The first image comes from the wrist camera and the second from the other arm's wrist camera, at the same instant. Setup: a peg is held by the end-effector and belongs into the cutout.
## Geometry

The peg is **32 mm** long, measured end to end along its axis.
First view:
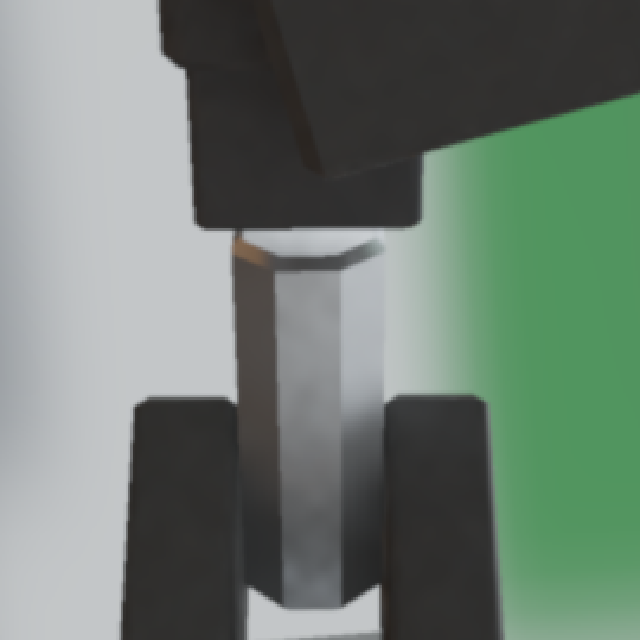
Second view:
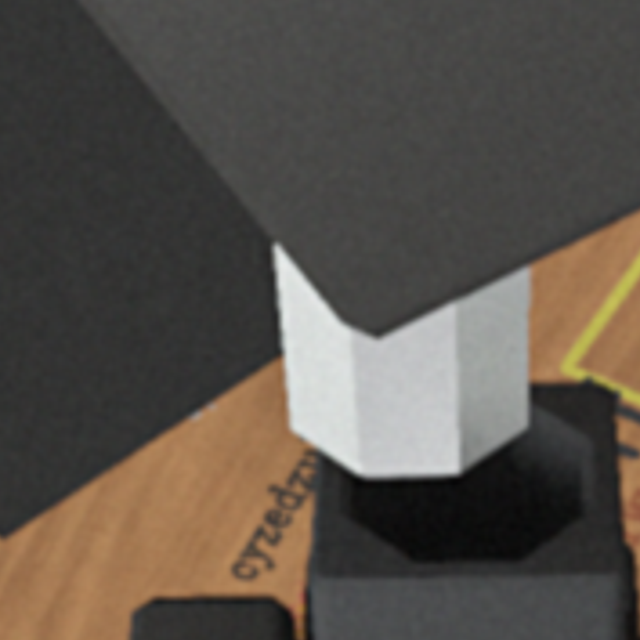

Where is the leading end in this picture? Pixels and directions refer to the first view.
(308, 228)

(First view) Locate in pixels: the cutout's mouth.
(308, 188)

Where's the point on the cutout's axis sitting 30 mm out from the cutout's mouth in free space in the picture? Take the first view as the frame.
(313, 532)

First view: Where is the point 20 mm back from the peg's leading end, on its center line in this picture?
(311, 455)

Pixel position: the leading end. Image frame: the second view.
(411, 410)

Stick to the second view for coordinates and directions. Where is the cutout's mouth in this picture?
(467, 475)

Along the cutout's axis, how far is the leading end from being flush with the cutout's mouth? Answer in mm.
4.3 mm

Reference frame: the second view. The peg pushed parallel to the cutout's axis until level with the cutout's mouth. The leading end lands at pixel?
(414, 475)

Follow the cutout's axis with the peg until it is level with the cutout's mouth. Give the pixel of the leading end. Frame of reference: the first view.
(307, 174)

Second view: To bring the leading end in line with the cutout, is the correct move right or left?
Right

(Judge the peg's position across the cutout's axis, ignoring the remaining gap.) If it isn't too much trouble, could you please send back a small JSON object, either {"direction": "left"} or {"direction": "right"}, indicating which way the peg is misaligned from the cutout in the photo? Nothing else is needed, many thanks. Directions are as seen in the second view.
{"direction": "left"}

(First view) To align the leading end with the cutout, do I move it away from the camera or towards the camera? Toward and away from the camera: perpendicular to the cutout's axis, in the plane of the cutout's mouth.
Towards

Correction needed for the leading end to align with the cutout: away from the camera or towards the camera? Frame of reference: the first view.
Towards
